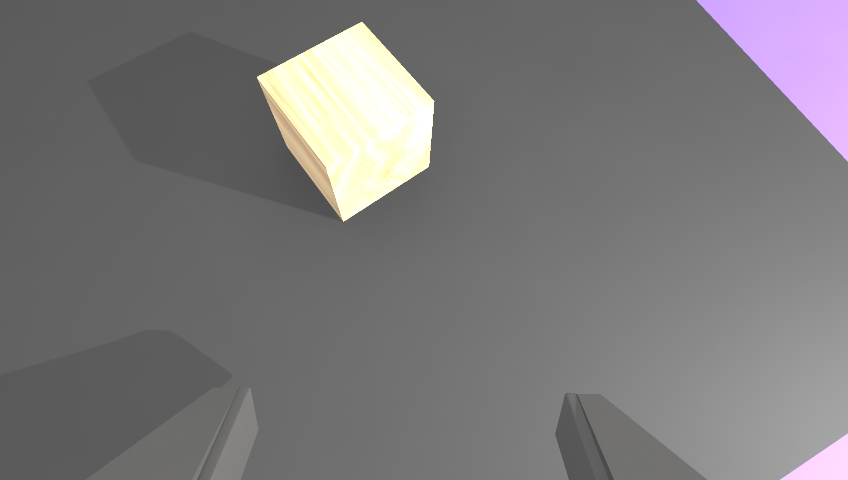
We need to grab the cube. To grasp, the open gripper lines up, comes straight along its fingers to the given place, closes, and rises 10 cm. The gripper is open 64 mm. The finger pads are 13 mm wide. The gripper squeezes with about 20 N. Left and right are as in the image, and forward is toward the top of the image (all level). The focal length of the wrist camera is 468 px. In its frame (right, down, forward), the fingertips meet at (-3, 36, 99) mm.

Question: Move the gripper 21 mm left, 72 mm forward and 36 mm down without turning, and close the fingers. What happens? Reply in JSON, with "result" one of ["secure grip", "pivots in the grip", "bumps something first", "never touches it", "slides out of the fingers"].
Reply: {"result": "slides out of the fingers"}
